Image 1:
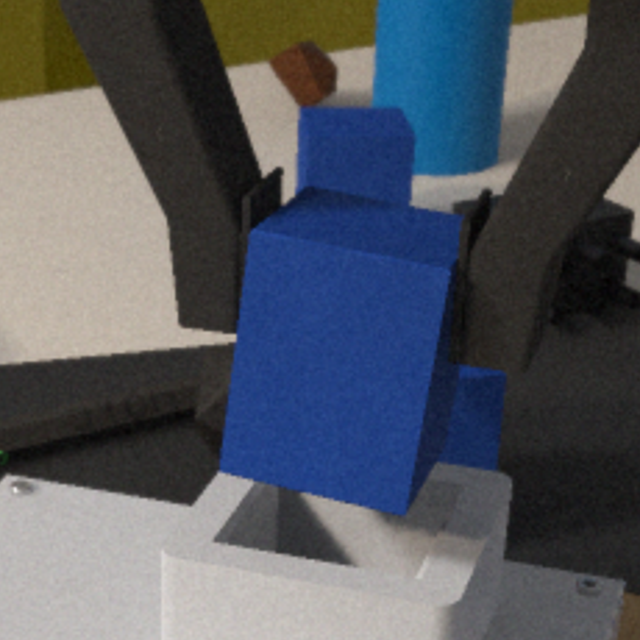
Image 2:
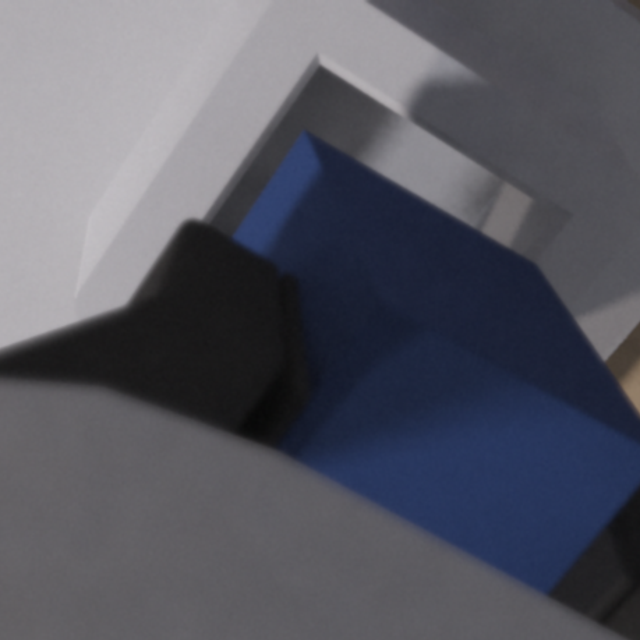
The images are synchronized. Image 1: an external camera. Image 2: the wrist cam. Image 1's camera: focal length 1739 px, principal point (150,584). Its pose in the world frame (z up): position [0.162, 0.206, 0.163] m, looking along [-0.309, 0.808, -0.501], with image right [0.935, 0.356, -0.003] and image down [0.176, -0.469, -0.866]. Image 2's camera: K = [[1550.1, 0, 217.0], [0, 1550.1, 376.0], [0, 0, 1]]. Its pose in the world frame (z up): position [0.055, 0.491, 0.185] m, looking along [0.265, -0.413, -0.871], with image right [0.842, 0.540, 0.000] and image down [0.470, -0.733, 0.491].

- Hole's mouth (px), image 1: (342,512)
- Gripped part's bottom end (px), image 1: (335,461)
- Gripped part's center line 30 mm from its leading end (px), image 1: (366,270)
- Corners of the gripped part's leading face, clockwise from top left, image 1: (273,410), (444,449), (404,518), (218,473)
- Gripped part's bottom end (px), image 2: (342,311)
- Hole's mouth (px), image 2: (357,257)
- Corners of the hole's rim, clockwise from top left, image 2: (320,67), (558,218), (389,425), (161,296)
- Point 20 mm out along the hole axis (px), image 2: (374,348)
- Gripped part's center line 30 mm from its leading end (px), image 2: (405,471)
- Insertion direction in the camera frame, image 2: [0.00, -0.49, 0.87]
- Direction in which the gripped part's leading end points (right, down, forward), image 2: [-0.11, -0.48, 0.87]
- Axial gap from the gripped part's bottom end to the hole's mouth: 9.8 mm
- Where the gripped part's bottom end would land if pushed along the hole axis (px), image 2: (335,269)
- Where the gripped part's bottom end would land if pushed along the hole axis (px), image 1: (331,518)
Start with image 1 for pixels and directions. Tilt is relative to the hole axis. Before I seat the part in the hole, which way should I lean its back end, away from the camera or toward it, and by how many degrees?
Toward the camera, by 3 degrees.
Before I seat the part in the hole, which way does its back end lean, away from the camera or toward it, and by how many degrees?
Away from the camera, by 3 degrees.
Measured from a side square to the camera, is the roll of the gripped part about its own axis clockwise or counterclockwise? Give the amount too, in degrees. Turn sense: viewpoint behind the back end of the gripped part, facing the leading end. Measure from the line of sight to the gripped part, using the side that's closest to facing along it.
Clockwise, 11 degrees
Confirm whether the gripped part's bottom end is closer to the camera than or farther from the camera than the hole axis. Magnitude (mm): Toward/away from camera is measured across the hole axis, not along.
Closer, 2.0 mm
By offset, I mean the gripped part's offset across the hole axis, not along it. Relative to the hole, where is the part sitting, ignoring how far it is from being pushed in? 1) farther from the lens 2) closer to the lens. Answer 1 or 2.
2
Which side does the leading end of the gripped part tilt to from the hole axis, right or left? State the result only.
Left
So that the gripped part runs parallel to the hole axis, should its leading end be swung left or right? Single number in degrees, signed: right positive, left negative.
6
